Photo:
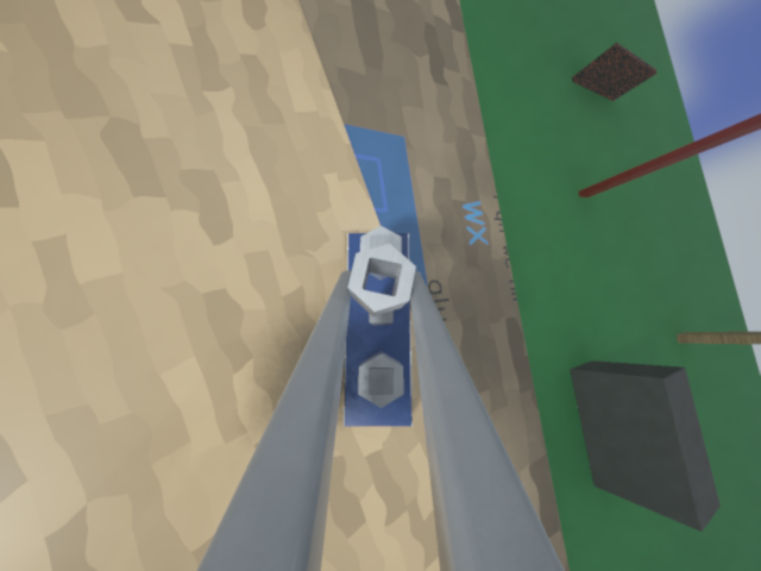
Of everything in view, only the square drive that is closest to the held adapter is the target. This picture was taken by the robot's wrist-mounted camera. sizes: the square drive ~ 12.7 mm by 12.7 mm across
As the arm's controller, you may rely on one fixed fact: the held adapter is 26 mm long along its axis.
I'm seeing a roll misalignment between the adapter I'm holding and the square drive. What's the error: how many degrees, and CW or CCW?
12° CW

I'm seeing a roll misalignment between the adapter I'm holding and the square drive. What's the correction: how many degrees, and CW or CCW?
12° CCW

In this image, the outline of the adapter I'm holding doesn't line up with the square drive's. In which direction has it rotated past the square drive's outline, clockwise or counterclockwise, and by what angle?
Clockwise, 12°.

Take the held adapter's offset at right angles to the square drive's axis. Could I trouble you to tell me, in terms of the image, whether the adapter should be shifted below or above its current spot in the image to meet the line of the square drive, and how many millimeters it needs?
Below, 9 mm

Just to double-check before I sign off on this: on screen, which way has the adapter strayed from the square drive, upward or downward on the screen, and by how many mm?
Upward, 9 mm

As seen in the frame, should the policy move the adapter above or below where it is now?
Below

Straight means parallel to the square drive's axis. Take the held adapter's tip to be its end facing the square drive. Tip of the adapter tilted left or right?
Left
